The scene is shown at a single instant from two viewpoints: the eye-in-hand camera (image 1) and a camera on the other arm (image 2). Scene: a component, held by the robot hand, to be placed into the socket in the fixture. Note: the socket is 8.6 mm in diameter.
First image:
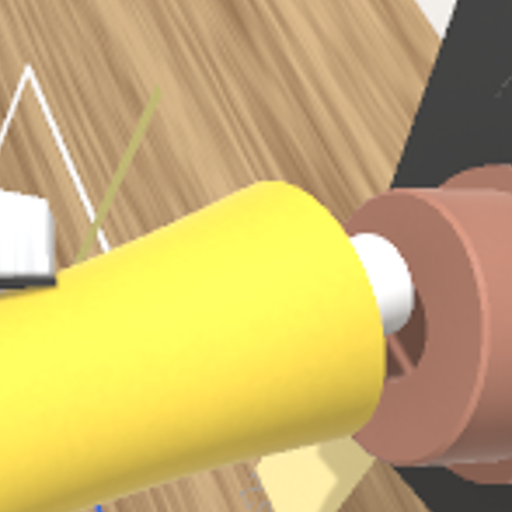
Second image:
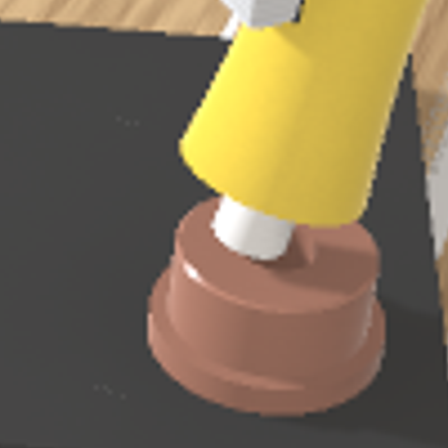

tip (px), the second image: [248, 239]
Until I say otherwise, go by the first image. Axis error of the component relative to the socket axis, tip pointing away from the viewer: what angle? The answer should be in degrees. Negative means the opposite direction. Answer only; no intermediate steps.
0
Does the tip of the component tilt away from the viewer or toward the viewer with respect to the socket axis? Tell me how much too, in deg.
0°
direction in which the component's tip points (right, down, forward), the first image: [0.86, -0.30, 0.41]
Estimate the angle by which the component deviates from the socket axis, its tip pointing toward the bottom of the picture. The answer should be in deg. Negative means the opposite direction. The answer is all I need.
-15
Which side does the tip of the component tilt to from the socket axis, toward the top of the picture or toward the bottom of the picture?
up
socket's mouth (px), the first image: [392, 328]
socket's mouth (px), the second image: [277, 246]
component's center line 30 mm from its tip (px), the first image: [56, 396]
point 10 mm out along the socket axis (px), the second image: [288, 172]
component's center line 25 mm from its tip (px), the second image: [326, 38]
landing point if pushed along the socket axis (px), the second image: [246, 251]
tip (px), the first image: [380, 282]
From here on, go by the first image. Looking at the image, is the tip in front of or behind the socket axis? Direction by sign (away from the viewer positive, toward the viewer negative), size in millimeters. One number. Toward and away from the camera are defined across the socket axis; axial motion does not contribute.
-0.7
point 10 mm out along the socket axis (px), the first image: [288, 330]
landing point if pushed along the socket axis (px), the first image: [397, 282]
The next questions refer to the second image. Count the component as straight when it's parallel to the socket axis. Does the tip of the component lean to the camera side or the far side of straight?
It leans to the camera side, by 10°.
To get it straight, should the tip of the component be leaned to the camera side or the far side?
Lean it 10° to the far side.
